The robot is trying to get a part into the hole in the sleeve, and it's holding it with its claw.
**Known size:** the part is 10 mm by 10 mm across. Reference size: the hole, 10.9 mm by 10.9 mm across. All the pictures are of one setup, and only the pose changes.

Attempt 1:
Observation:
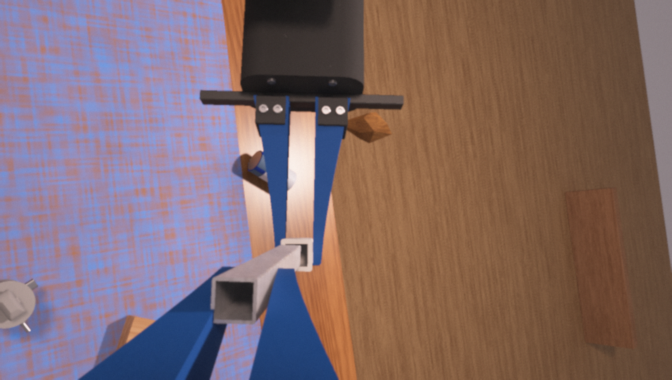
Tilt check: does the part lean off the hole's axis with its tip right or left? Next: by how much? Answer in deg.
Right, 3°
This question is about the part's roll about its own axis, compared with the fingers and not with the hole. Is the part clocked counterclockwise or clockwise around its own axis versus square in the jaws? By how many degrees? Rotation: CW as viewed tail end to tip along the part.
0°
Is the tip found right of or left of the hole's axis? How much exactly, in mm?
Left, 3 mm
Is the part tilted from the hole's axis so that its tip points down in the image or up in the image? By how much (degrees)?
Up, 2°
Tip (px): [289, 255]

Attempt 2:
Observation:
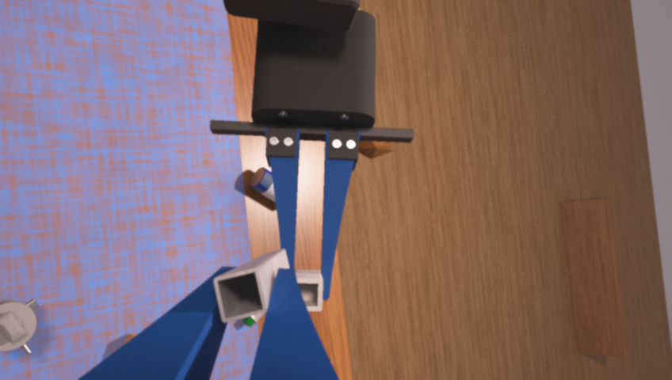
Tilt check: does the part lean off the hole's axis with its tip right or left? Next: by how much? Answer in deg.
0°
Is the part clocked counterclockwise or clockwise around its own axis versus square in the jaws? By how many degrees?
Counterclockwise, 15°
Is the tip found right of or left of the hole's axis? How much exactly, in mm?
Left, 14 mm
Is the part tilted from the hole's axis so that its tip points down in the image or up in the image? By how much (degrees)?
0°
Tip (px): [277, 261]

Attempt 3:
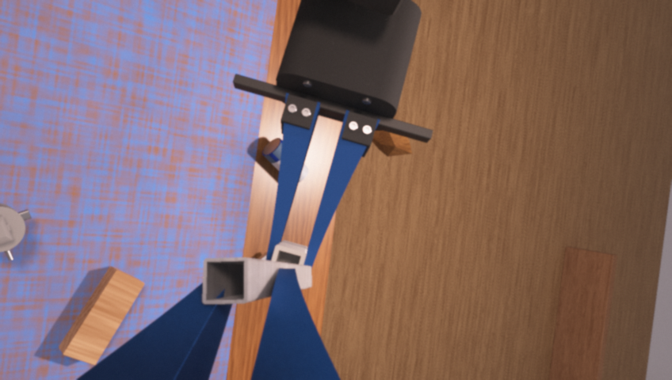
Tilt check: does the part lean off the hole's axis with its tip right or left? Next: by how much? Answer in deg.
Right, 6°
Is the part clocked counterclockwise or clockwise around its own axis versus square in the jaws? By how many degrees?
Counterclockwise, 3°
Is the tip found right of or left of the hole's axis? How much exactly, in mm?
Right, 7 mm
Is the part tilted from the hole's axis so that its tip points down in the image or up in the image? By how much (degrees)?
Down, 6°
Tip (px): [301, 276]

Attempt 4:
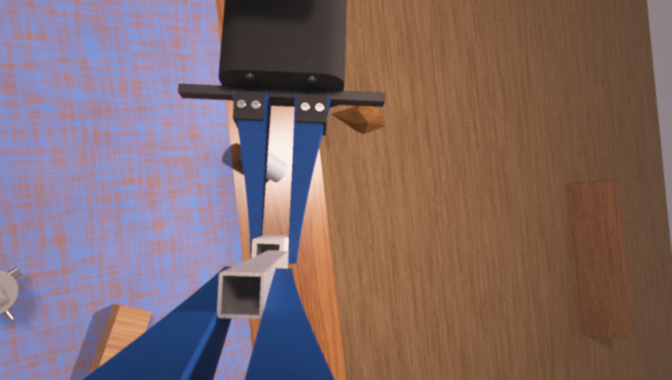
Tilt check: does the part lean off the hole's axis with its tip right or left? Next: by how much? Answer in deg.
Left, 1°
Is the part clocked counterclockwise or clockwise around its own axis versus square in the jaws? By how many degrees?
0°
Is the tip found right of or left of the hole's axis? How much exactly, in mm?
Right, 5 mm
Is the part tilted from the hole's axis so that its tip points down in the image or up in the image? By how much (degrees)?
Down, 2°
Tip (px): [277, 261]

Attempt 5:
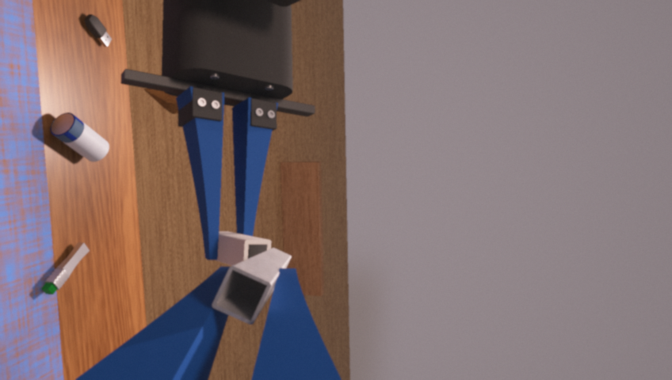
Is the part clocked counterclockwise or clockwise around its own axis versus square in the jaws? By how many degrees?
Clockwise, 23°
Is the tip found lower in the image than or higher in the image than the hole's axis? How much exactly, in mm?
Lower, 1 mm
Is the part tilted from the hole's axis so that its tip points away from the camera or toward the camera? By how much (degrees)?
Away, 33°
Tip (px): [277, 261]

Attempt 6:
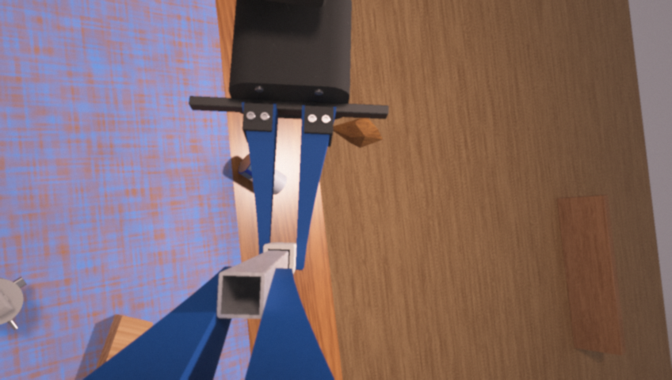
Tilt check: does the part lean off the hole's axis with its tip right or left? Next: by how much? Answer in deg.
0°
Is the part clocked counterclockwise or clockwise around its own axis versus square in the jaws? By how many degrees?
0°
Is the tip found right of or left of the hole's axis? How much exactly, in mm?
0 mm
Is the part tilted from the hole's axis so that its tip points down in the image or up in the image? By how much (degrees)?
0°
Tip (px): [277, 261]

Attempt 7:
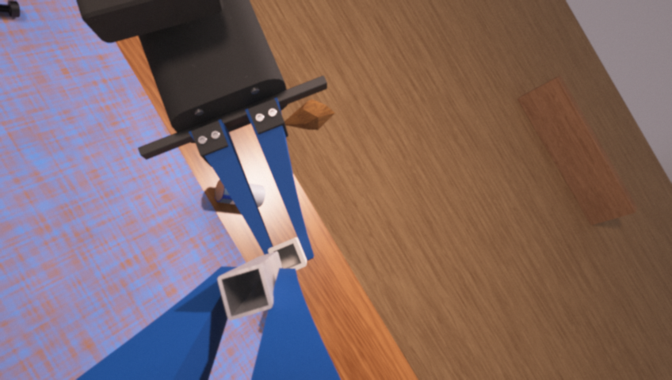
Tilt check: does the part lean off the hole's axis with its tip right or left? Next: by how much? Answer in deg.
Left, 2°
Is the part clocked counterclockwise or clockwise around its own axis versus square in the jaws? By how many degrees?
Counterclockwise, 18°
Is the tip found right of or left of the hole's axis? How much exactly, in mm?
Left, 8 mm
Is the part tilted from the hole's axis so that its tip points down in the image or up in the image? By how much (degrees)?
Down, 1°
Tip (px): [270, 264]

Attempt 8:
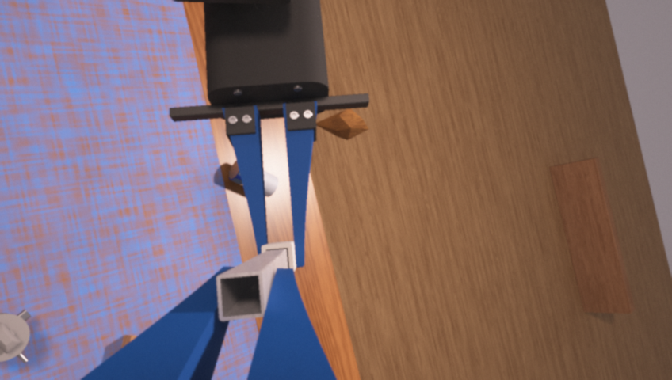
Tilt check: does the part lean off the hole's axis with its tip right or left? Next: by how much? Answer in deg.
0°
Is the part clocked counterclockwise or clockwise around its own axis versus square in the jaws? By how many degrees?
Counterclockwise, 7°
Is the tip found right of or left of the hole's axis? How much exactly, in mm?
0 mm
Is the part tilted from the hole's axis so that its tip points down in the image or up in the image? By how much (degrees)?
0°
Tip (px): [276, 260]
